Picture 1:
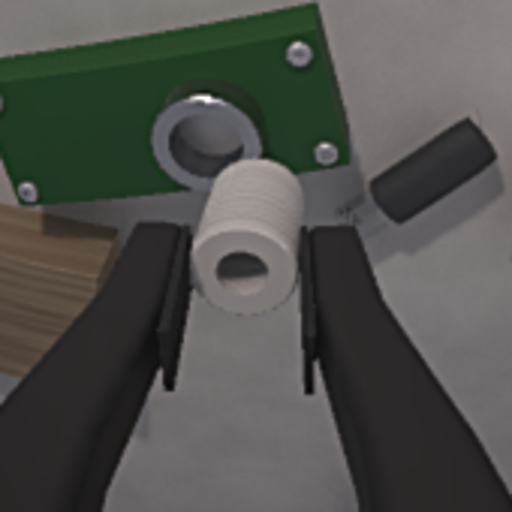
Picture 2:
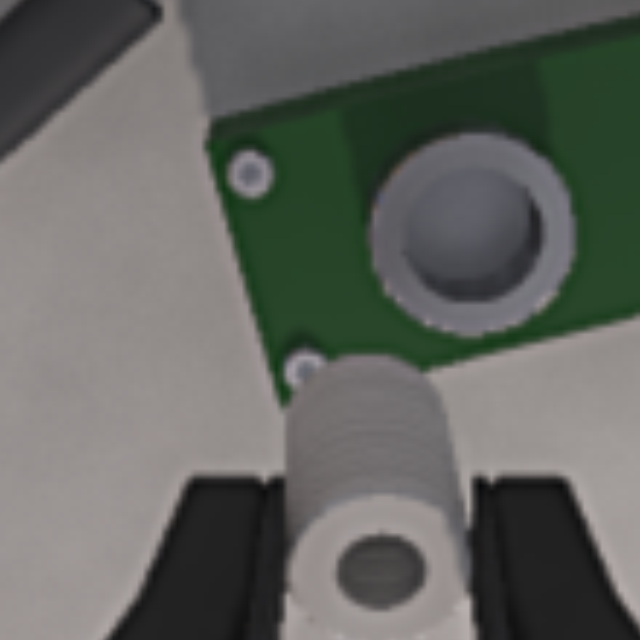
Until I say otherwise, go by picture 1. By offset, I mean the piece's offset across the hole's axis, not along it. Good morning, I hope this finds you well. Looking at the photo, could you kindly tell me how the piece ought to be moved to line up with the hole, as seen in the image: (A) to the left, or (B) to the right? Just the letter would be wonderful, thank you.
A
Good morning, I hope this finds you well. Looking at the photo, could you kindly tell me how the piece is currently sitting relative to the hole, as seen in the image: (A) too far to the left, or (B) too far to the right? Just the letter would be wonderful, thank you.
B
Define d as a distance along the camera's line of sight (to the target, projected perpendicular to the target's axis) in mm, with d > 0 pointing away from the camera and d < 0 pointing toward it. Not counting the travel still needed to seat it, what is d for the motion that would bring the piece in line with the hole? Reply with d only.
15.6
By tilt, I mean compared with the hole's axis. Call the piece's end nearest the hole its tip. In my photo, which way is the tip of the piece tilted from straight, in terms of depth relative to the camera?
Away from the camera
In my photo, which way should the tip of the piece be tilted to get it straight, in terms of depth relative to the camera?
Toward the camera
